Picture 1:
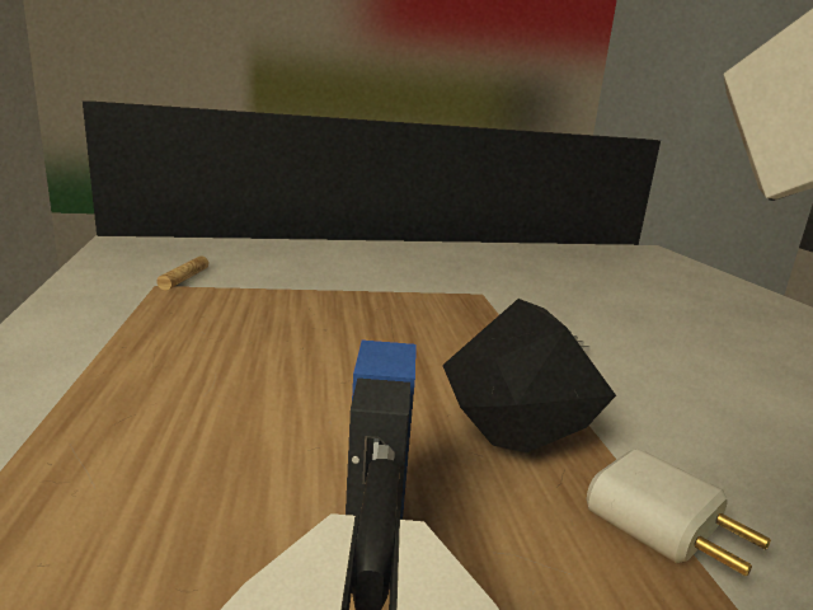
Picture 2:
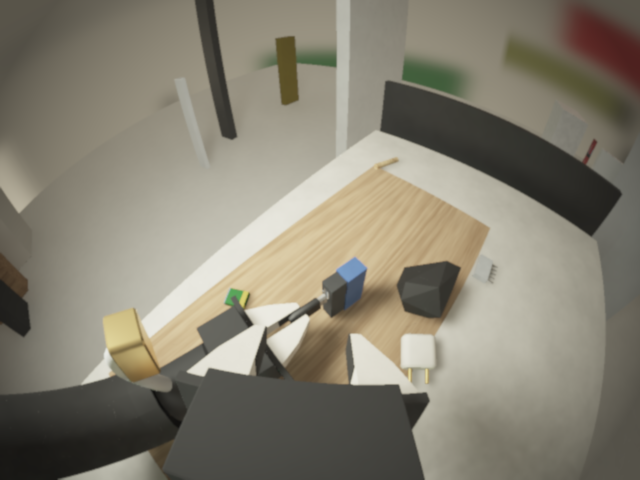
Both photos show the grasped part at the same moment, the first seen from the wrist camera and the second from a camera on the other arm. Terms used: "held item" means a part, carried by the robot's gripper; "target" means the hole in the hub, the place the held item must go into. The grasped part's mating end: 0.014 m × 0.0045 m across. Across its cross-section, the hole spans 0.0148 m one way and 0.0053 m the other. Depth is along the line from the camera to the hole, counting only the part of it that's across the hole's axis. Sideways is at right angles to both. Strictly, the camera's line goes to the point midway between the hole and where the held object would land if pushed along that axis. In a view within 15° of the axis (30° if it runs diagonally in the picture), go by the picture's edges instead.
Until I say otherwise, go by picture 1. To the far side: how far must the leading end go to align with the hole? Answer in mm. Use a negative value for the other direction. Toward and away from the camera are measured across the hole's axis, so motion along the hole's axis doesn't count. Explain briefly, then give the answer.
Picture 1: leading end at [385, 465], hole at [374, 460]
Picture 2: leading end at [325, 297], hole at [326, 294]
Let g be the gap along the axis, d the offset away from picture 1's camera, and s the offset to the right in picture 1
s ≈ 3.0 mm
In picture 1 it looks 1.0 mm out along the axis: 0.57 g + 0.82 d - 0.01 s = 1.0
In picture 2 it looks 2.7 mm out along the axis: 0.96 g + 0.28 d - 0.11 s = 2.7
Solving: g = 3.5 mm, d = -1.2 mm
So: +1.2
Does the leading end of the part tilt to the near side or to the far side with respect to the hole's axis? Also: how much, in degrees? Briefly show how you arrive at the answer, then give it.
Leading end at [385, 465]
30 mm back along its center line: [374, 548]
If it were straight, that would be at [377, 545]
The difference has a component of 4.0 px to the far side
At about 3.53 px/mm, that's 4.0 / 3.53 = 1.1 mm
Its rear end leans asin(1.1 / 30) = 2° that way, so its leading end points to the near side
So: Near side, 2 degrees
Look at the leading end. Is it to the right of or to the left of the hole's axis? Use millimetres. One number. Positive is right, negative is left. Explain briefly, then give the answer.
Leading end at [385, 465], hole at [374, 460]
Gap along the axis ≈ 3.5 mm
Pushed straight in, it lands at [385, 458]
Its miss has a component of 10.6 px right
Scale that way ≈ 3.55 px/mm
Offset = 10.6 / 3.55 = 3.0 mm
So: +3.0
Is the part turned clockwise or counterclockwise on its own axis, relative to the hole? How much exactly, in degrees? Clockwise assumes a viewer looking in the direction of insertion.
Clockwise, 1 degree
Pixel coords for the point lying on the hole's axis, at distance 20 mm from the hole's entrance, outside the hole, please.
[368, 508]
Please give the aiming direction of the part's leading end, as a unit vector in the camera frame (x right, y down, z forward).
[0.04, -0.37, 0.93]
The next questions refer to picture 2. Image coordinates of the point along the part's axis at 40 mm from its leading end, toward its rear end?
[292, 320]
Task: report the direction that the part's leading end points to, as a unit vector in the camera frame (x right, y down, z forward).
[0.80, -0.49, 0.35]
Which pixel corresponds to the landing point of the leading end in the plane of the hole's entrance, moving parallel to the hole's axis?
[328, 296]
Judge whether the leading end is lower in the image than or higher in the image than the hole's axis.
Lower
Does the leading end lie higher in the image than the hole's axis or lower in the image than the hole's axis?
Lower
